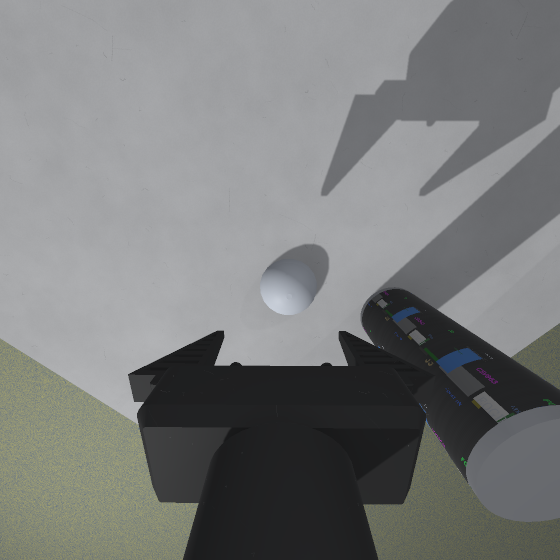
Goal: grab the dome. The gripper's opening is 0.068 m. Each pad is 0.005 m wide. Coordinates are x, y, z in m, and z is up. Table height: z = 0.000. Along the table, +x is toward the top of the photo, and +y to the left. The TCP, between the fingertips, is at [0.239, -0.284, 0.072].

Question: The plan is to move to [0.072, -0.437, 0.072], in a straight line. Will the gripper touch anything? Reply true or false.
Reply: true

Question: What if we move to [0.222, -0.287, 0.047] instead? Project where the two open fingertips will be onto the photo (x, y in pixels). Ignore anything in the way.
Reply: [238, 337] and [333, 337]

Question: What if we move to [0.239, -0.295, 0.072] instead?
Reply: [243, 334] and [357, 334]
